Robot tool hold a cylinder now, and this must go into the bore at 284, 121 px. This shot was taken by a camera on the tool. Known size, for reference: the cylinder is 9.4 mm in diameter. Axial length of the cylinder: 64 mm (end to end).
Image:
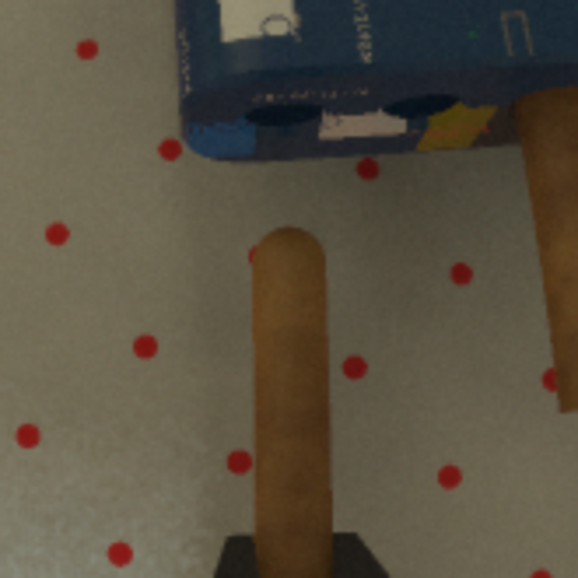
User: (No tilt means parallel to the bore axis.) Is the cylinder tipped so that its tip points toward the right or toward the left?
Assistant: Its tip points toward the right.
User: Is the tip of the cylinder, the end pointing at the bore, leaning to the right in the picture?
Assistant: Yes
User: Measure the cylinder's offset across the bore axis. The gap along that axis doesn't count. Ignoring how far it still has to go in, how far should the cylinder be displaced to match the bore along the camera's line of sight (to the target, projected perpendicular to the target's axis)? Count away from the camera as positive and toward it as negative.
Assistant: -11 mm
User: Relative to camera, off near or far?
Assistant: Far
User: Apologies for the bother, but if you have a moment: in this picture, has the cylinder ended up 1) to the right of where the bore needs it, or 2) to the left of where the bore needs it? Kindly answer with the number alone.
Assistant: 2
